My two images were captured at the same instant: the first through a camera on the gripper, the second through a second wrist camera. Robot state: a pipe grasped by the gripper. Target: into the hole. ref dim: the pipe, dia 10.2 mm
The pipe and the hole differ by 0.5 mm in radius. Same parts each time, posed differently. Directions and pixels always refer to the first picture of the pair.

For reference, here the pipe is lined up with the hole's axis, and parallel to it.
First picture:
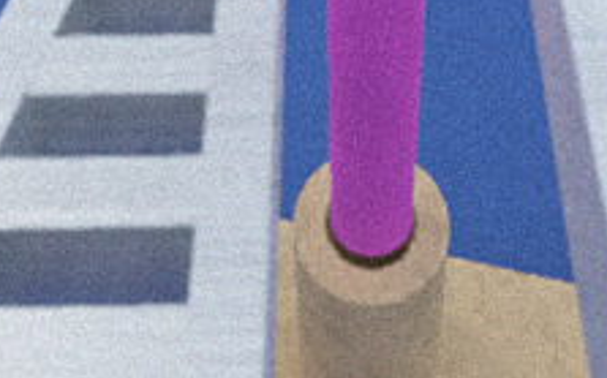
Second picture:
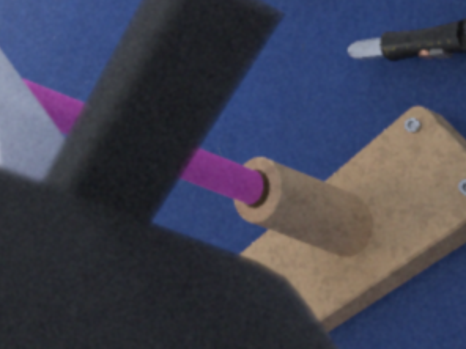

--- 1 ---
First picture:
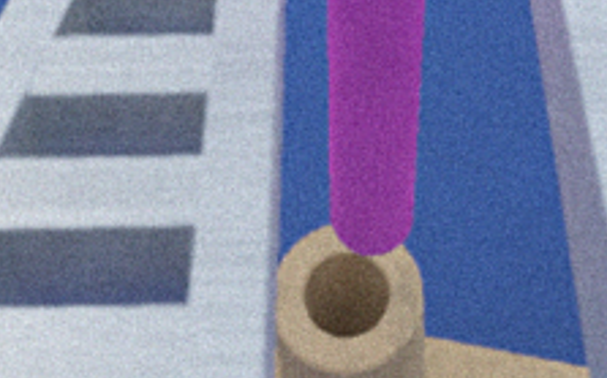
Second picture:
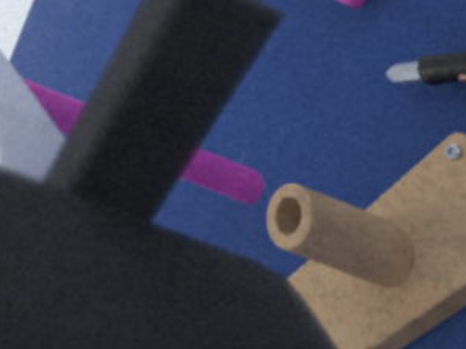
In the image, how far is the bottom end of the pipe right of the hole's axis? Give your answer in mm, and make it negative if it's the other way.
3.9

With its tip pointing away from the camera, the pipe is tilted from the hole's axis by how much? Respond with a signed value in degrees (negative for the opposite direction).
6

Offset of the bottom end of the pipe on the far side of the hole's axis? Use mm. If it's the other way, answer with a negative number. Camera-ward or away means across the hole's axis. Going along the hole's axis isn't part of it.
1.1

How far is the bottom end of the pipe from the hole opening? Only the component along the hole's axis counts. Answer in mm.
13.7 mm

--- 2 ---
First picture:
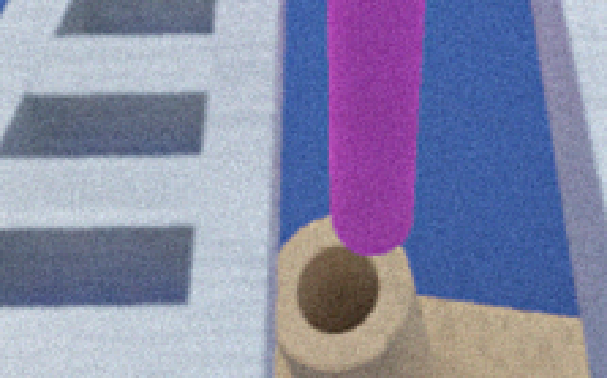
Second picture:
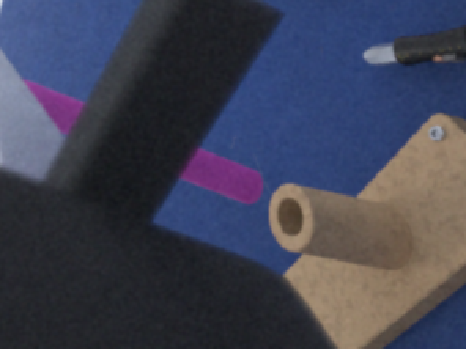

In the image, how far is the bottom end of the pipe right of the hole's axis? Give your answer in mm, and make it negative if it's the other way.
6.9

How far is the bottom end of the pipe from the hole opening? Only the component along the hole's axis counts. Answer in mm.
15.5 mm
